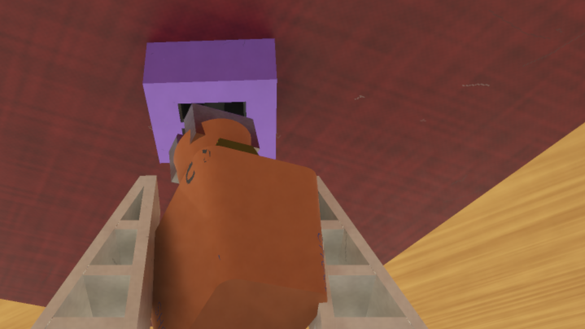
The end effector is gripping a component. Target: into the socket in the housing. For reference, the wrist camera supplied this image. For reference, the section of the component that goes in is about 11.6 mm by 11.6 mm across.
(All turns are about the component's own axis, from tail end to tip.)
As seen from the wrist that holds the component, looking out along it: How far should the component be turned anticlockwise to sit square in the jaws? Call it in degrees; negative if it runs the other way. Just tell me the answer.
23.5
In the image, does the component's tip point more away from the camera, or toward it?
Away
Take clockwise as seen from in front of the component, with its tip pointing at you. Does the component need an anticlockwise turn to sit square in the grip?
No
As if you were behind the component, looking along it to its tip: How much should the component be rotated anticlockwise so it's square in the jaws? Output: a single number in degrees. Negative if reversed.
23.5
